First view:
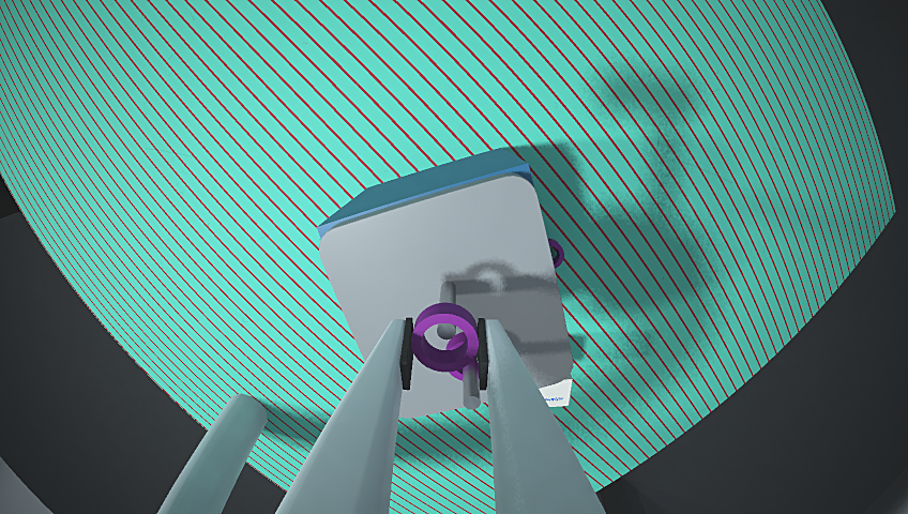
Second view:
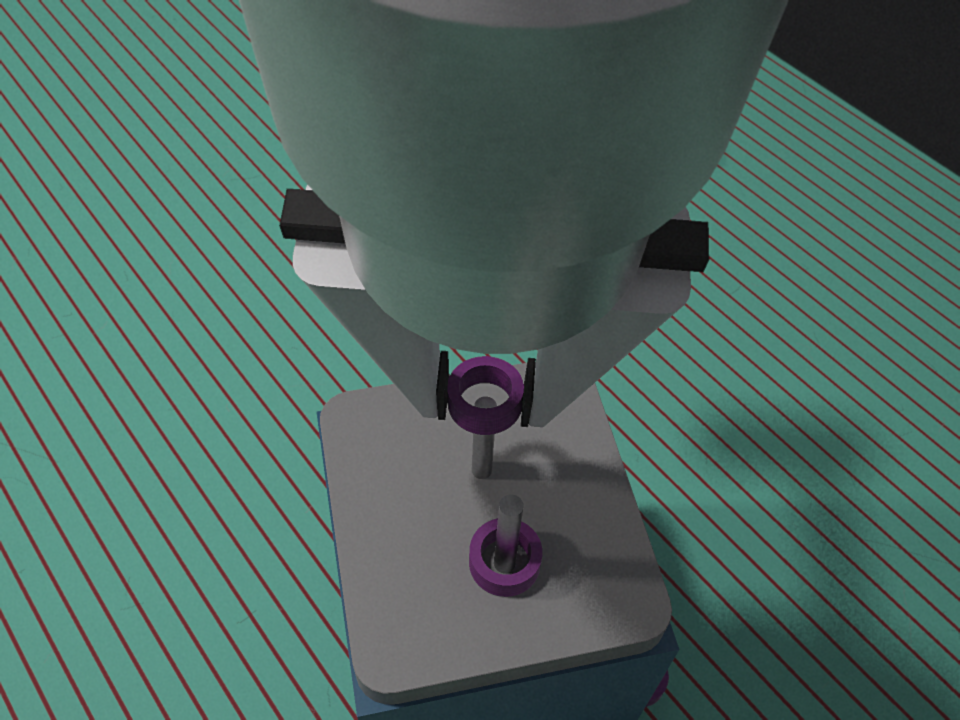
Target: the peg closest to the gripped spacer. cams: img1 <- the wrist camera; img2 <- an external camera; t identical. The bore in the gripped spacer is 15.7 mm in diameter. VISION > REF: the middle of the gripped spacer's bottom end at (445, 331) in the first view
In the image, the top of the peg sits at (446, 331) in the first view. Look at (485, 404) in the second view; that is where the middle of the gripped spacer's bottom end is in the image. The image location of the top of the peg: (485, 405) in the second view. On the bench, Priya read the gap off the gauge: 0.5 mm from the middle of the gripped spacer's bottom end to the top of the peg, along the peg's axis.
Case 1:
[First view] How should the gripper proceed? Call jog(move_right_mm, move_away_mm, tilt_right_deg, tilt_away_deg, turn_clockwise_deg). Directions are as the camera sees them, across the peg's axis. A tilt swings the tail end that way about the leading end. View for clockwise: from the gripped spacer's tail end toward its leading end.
jog(0.2, 0.3, 1, 1, 0)
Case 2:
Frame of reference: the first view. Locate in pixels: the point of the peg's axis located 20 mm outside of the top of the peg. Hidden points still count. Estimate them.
(445, 362)
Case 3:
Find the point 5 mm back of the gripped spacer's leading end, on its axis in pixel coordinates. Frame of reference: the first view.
(445, 338)
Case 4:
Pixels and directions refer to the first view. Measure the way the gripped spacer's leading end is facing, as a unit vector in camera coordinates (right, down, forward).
[0.02, -0.29, 0.96]
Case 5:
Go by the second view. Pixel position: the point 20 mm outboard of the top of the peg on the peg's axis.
(487, 367)
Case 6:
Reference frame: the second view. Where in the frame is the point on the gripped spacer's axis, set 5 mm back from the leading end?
(485, 394)
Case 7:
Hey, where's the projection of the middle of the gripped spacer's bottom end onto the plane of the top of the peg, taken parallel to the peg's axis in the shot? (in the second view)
(484, 405)
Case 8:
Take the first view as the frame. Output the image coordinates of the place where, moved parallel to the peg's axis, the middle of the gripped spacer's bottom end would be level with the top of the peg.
(445, 330)
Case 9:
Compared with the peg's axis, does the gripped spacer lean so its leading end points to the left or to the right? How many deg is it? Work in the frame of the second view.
right, 1°
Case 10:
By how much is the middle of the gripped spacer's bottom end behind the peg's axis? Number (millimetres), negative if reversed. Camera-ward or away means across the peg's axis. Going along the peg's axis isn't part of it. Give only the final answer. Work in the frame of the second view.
0
